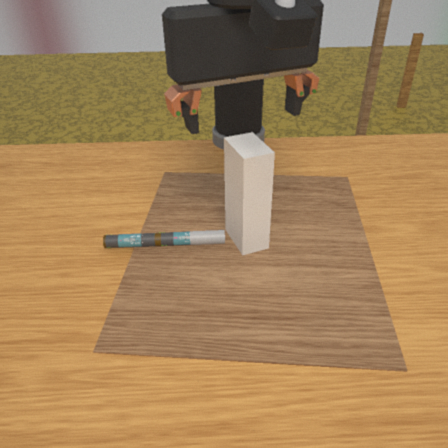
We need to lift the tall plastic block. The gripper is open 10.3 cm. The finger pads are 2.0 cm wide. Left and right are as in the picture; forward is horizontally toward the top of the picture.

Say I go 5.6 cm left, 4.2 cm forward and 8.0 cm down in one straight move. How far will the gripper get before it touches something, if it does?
All the way
